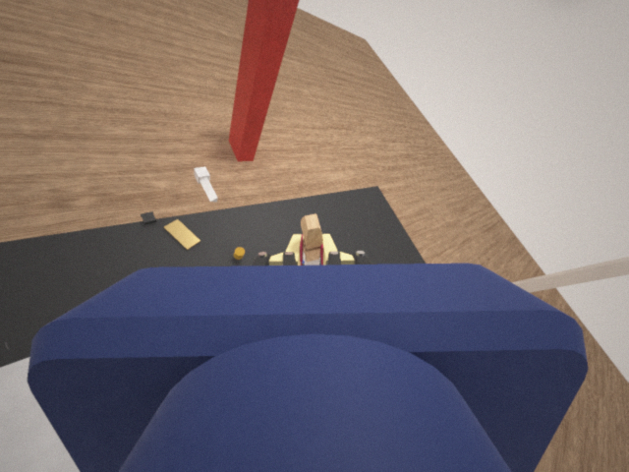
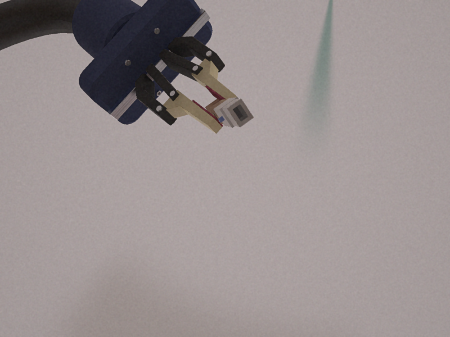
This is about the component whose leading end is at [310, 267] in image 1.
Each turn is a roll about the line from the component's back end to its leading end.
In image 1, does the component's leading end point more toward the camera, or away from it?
away
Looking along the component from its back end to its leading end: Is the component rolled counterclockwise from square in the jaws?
yes
